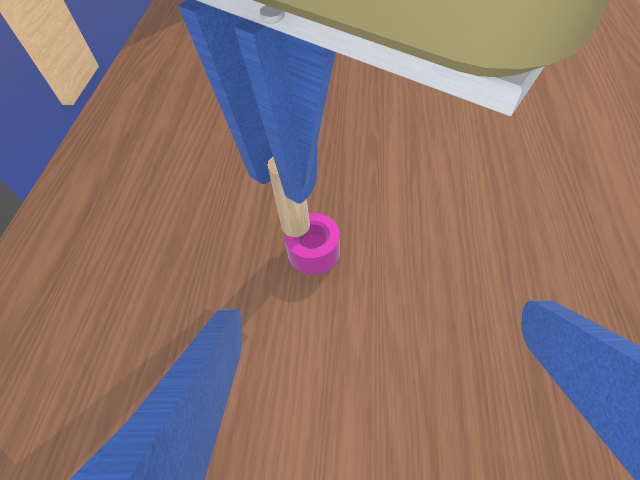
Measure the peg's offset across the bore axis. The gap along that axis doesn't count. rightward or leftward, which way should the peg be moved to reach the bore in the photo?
rightward
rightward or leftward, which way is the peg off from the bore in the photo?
leftward
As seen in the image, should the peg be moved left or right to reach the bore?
Right
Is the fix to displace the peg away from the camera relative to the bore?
No
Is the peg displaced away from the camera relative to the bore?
Yes
